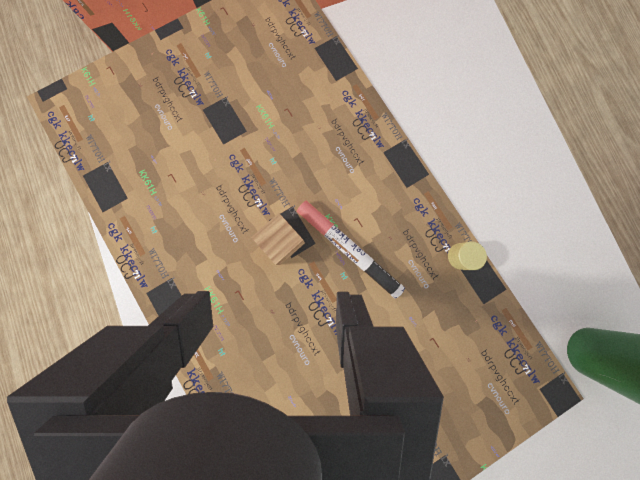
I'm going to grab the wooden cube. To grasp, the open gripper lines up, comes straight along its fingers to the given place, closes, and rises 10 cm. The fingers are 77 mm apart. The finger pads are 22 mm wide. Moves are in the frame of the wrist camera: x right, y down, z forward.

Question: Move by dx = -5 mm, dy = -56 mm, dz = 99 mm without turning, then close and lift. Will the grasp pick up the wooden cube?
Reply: Yes
